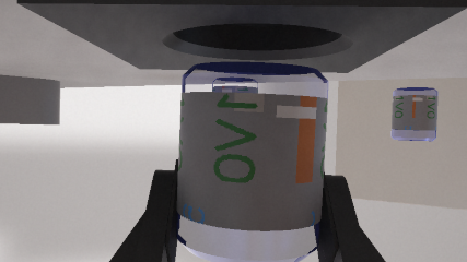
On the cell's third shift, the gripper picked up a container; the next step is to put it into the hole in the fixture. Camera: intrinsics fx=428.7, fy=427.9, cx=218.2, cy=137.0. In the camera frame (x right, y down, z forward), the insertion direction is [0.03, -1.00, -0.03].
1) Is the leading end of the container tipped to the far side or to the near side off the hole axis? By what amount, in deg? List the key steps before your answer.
If it were straight, the container would be seen about 82° from end-on
It's seen about 84° from end-on
Its rear end leans 84 - 82 = 2° to the far side, so its leading end points to the near side
=> 2° to the near side

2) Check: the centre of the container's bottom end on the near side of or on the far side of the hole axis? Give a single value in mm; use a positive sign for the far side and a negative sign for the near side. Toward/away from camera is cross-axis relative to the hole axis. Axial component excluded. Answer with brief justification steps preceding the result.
Leading end at (254, 69), hole at (255, 45)
Gap along the axis ≈ 5.0 mm
Pushed straight in, it lands at (255, 43)
Its miss has a component of 2.2 px to the near side
Scale that way ≈ 0.97 px/mm
Offset = 2.2 / 0.97 = 2.3 mm
=> -2.3

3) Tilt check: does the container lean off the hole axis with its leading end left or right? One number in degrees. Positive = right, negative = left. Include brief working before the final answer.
Leading end at (254, 69)
30 mm back along its center line: (247, 219)
If it were straight, that would be at (250, 220)
The difference has a component of 2.9 px left
At about 5.03 px/mm, that's 2.9 / 5.03 = 0.6 mm
Its rear end leans asin(0.6 / 30) = 1° that way, so its leading end points right
=> 1
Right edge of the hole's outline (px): (340, 46)
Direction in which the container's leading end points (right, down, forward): [0.04, -1.00, -0.06]
